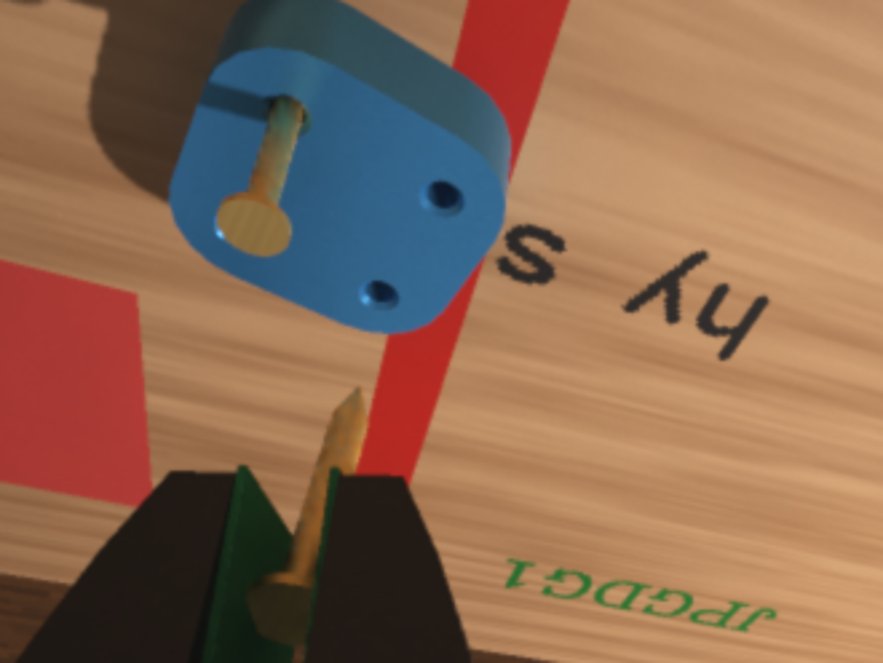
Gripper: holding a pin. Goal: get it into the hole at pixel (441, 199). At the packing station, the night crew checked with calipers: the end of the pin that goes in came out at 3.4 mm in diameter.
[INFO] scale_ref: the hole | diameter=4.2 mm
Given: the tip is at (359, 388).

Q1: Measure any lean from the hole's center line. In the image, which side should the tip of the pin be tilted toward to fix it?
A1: Left
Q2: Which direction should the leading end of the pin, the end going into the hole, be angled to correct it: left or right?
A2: left
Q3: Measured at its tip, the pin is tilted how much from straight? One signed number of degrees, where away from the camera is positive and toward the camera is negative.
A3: +13°
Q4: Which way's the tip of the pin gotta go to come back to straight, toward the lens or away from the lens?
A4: Toward
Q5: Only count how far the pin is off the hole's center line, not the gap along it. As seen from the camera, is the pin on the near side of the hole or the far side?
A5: near
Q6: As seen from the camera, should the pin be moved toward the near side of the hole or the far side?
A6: far
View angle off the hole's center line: 39°
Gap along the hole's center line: 39.6 mm
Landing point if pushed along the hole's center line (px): (406, 134)
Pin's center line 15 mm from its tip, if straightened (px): (335, 515)
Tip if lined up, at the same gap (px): (405, 445)
